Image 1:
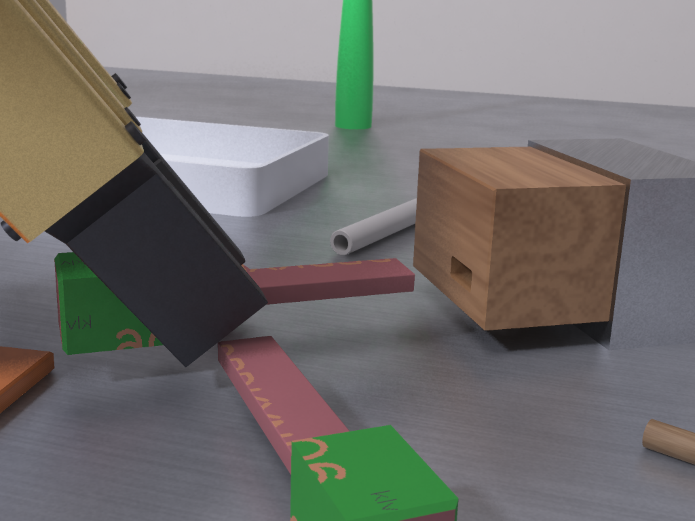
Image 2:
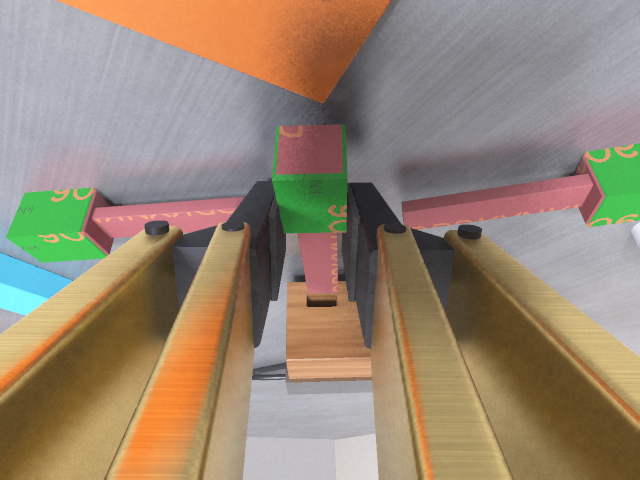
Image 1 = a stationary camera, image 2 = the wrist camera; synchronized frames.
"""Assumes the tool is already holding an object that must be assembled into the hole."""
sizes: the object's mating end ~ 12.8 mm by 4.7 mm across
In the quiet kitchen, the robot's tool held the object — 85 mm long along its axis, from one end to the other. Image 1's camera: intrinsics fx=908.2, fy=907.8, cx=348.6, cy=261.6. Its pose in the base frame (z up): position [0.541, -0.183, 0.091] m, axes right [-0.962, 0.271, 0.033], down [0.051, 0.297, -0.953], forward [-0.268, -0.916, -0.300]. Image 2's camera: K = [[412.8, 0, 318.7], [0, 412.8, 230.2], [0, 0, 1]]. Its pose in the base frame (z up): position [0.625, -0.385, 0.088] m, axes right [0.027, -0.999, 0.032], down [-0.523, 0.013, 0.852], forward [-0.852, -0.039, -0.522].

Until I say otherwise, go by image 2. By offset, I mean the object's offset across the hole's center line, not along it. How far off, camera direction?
1 mm too close to the camera.

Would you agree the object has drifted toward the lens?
Yes

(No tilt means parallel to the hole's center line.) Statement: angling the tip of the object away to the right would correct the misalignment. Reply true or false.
false

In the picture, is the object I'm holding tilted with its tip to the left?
No
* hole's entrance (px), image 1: (460, 273)
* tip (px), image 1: (404, 274)
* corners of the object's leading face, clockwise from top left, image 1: (395, 257), (415, 274), (413, 291), (394, 274)
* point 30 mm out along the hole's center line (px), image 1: (351, 280)
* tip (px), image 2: (323, 288)
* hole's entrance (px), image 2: (321, 300)
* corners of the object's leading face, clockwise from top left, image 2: (308, 283), (338, 282), (338, 293), (307, 293)
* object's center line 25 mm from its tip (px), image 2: (320, 260)
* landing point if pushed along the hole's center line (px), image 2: (321, 302)
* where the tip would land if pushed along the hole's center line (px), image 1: (461, 271)

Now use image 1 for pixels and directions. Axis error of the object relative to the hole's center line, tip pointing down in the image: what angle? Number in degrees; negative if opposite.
-1
